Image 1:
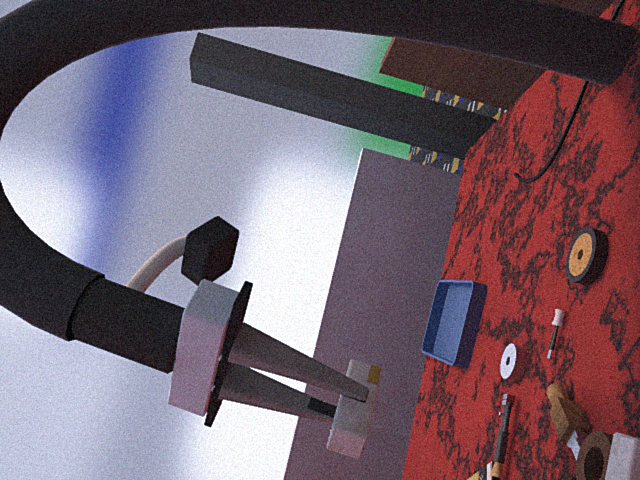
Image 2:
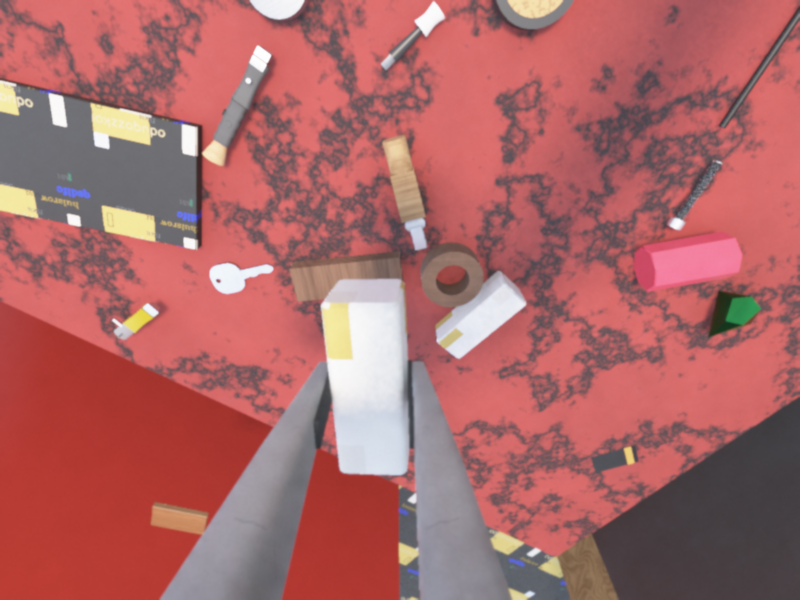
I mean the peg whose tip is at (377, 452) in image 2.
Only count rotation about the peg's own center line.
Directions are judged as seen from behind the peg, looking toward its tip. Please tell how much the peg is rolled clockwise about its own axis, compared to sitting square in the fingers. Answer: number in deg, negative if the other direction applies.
5.1
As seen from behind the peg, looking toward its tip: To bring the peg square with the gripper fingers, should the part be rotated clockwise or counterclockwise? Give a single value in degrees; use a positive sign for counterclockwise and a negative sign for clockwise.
5.1
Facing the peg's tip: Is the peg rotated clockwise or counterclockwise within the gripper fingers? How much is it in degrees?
counterclockwise, 5.1°
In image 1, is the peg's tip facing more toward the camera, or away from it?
toward
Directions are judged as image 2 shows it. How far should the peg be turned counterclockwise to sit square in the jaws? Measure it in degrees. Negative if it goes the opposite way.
5.1
